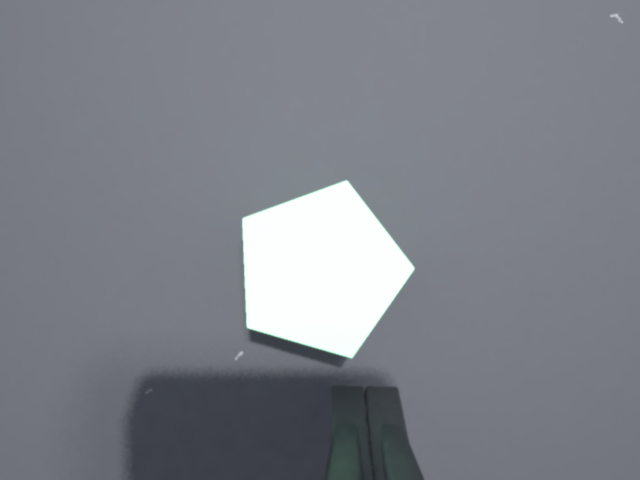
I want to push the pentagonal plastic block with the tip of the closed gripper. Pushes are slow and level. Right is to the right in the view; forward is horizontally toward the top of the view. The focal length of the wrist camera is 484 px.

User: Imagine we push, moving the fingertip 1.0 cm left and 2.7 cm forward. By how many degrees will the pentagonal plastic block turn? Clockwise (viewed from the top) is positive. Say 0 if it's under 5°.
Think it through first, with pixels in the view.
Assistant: The push goes from [364, 396] to [327, 294].
In the view, it goes mostly up.
The center of mass is at [321, 266].
The push's line passes through the center of mass.
Pushing up, through the center of mass, slides it with almost no turn.
Answer: 0

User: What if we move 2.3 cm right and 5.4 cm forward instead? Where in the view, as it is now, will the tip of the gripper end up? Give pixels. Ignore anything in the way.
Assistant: [453, 191]

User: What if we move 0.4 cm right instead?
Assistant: [379, 396]
